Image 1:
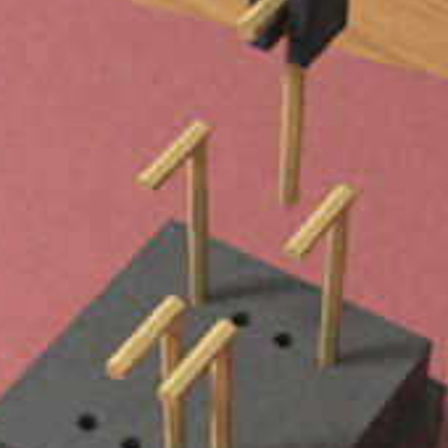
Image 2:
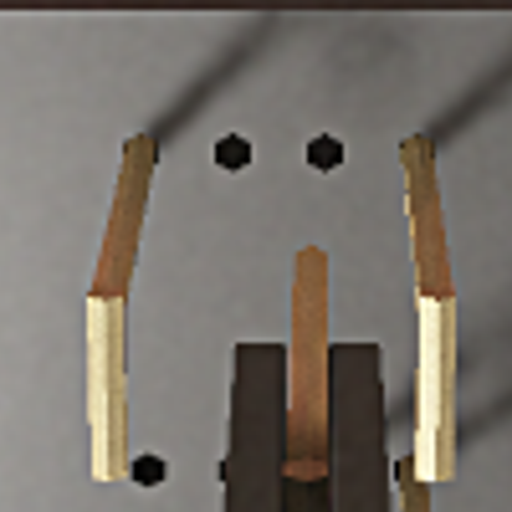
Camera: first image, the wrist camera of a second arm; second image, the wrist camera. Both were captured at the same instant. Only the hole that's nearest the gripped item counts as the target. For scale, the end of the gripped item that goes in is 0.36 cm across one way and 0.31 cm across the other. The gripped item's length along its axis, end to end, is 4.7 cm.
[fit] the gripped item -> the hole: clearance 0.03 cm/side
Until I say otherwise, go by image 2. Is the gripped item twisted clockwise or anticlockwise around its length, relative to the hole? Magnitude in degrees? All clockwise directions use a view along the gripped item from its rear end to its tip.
Can't tell exactly from this view: probably between 8 degrees clockwise and 30 degrees anticlockwise. A closer look or another angle would help.
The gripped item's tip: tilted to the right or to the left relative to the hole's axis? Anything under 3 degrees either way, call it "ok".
ok
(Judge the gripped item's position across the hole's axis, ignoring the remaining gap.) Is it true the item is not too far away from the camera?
Yes
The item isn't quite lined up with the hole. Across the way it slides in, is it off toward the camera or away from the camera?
toward
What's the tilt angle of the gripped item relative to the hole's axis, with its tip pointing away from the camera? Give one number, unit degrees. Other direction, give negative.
1
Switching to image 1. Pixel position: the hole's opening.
(284, 339)
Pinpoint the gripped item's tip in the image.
(288, 202)
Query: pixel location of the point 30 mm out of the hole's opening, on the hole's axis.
(289, 226)
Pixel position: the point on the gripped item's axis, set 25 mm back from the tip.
(294, 87)
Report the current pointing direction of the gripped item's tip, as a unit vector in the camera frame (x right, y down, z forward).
[-0.06, 0.58, 0.81]
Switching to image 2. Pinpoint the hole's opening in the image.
(325, 153)
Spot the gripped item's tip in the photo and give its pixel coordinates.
(311, 261)
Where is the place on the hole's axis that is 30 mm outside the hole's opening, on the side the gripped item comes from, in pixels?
(326, 262)
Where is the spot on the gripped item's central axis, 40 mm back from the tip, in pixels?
(307, 456)
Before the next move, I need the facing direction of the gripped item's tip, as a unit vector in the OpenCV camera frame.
[0.01, -0.27, 0.96]
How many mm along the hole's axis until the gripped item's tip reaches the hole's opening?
34 mm
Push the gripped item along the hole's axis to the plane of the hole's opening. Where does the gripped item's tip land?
(311, 139)
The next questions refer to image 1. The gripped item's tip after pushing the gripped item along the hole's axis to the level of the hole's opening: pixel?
(282, 331)
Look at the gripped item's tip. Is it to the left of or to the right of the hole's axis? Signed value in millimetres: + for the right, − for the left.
0
